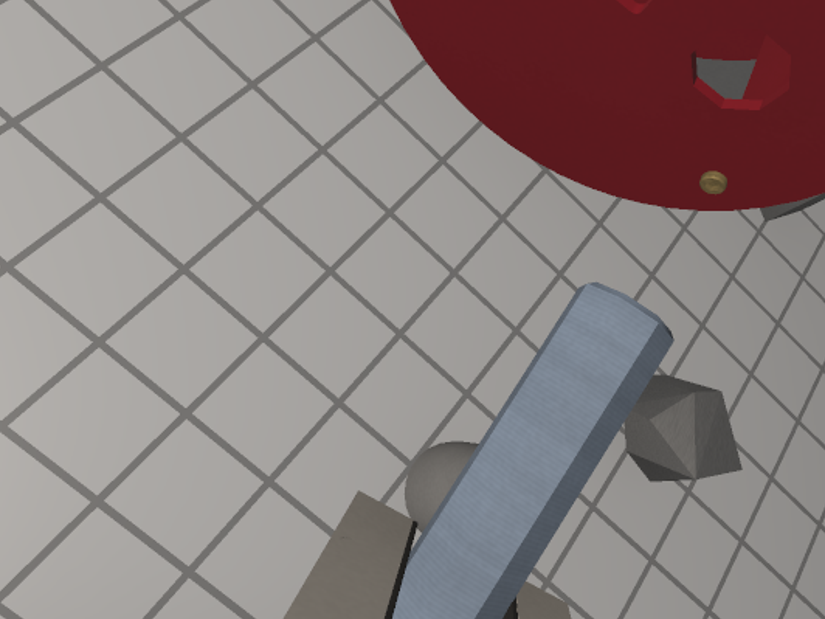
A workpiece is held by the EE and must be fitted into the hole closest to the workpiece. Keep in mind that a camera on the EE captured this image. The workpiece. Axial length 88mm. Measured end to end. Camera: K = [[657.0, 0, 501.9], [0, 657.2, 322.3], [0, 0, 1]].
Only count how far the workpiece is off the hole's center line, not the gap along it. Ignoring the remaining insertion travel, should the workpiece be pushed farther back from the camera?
No.

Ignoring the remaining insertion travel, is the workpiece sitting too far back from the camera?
Yes.

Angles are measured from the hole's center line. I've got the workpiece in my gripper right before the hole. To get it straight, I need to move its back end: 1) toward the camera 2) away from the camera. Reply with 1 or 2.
1

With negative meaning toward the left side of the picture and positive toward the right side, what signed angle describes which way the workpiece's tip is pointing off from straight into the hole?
+10°

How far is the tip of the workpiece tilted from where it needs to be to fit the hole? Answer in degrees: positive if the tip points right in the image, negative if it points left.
+10°

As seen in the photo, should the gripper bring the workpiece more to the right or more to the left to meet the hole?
It should bring it more to the right.
